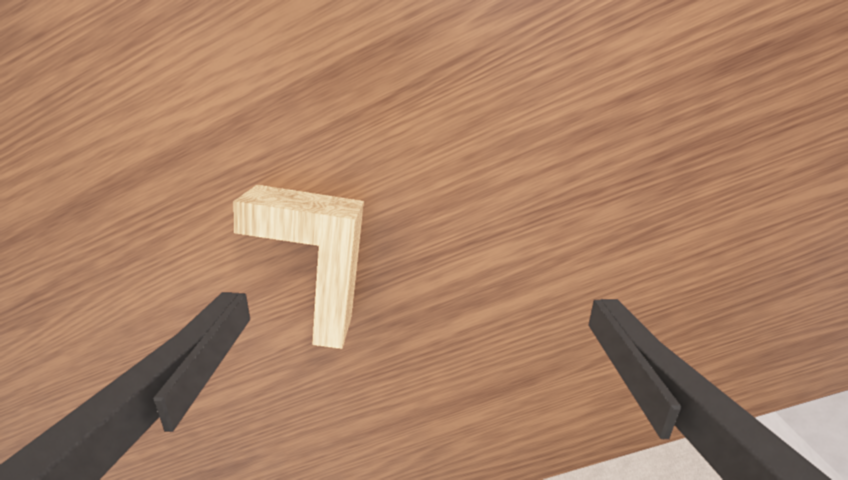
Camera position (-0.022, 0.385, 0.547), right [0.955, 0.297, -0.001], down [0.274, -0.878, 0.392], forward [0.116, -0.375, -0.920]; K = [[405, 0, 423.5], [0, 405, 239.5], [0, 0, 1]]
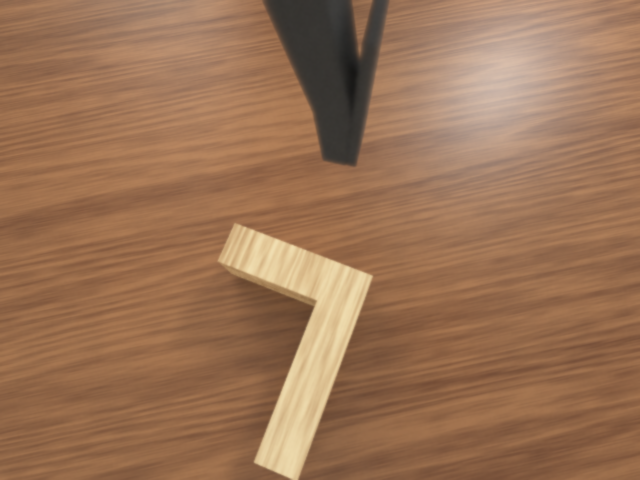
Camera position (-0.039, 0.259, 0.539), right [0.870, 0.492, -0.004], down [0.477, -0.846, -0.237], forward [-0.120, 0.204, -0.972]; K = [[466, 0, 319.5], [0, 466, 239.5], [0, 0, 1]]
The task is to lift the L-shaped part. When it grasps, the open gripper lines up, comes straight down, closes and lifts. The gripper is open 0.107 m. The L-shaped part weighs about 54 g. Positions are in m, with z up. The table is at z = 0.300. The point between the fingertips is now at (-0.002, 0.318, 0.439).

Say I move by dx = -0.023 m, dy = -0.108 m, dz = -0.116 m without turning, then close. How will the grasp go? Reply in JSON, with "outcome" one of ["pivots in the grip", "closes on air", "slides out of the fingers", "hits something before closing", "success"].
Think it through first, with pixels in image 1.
Open fingertips: (262, 335) and (421, 337)
Their height above the table: 0.023 m
Way in: clear.
The fingers overlap it by 0.012 m from their tips.
Width at the pads: 0.019 m
Once gripped, the pads press on it head-on.
Weight: about 54 g
Center of mass: (320, 253), 0.058 m horizontally from the middle of where it's gripped
The pads can hold that.
Answer: {"outcome": "success"}
